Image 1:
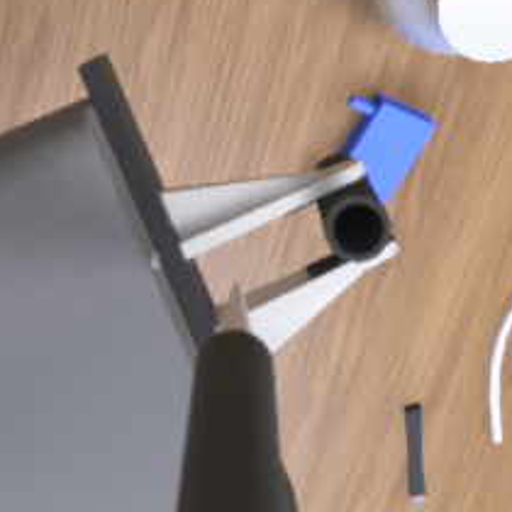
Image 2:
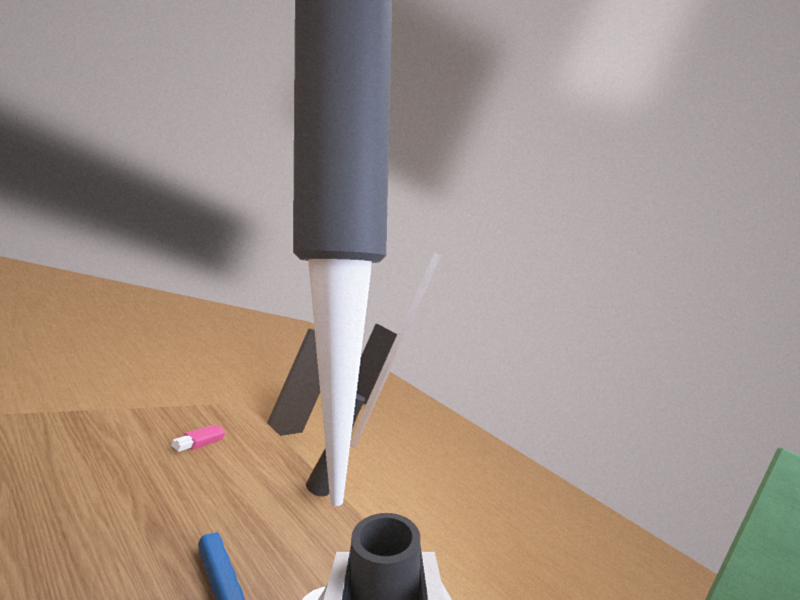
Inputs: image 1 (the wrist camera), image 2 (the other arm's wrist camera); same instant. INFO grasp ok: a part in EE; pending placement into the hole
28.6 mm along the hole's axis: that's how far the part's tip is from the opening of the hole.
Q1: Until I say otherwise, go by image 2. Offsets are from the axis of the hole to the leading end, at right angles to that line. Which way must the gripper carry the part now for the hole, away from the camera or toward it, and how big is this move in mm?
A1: Away from the camera, 29.6 mm.

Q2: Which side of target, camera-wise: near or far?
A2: Near.

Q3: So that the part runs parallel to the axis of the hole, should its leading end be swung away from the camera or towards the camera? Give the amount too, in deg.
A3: 0°

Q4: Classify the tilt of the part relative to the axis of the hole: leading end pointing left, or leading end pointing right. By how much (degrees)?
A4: 0°

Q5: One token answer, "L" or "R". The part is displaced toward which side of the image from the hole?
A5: L

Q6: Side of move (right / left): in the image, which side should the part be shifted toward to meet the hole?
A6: Right
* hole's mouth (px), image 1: (358, 229)
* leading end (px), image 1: (236, 287)
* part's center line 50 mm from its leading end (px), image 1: (233, 396)
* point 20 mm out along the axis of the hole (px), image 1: (368, 254)
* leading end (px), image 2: (336, 502)
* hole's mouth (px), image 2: (386, 535)
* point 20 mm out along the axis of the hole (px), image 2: (387, 459)
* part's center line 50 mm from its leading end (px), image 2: (341, 190)
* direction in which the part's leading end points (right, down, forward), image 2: [-0.02, 1.00, 0.06]
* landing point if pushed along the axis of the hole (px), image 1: (238, 246)
